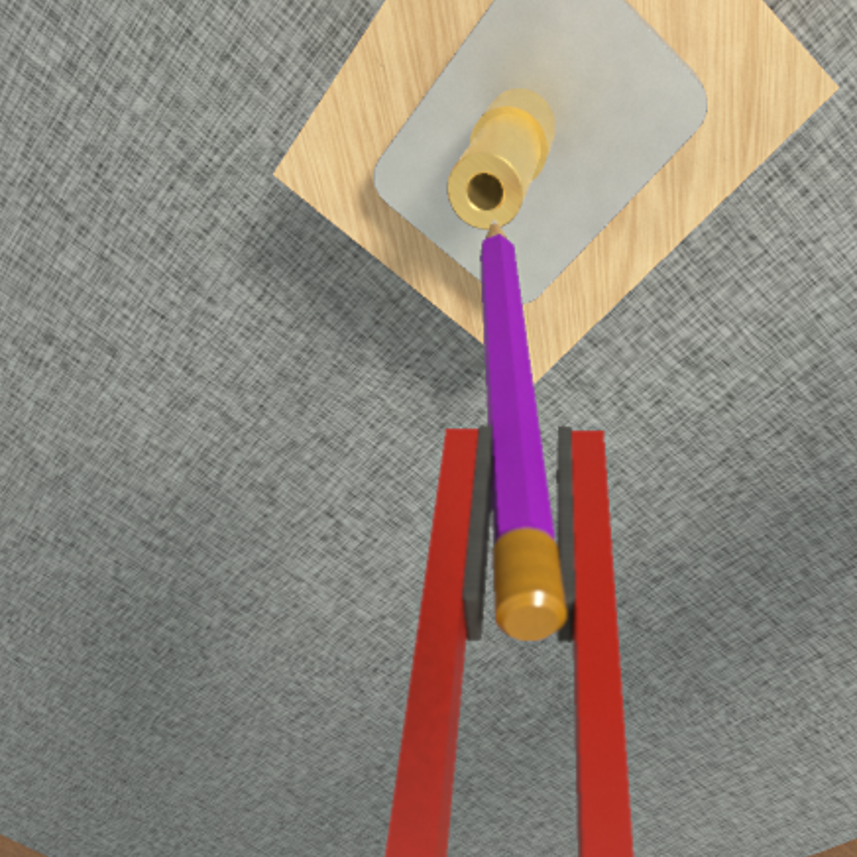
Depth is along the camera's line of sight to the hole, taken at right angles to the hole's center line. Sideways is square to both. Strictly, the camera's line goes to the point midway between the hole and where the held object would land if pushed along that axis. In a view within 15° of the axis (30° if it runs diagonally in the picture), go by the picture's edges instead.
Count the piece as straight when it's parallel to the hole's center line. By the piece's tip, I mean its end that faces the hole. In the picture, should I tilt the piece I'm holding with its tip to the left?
No
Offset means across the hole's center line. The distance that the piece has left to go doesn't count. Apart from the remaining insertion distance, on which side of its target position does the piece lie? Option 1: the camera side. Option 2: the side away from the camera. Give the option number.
2
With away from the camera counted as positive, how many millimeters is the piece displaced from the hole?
3.3 mm
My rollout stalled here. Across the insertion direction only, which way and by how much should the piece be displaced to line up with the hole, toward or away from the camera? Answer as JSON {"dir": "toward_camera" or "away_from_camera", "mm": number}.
{"dir": "toward_camera", "mm": 3.3}
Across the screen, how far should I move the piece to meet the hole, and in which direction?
5.0 mm to the left
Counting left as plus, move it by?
5.0 mm
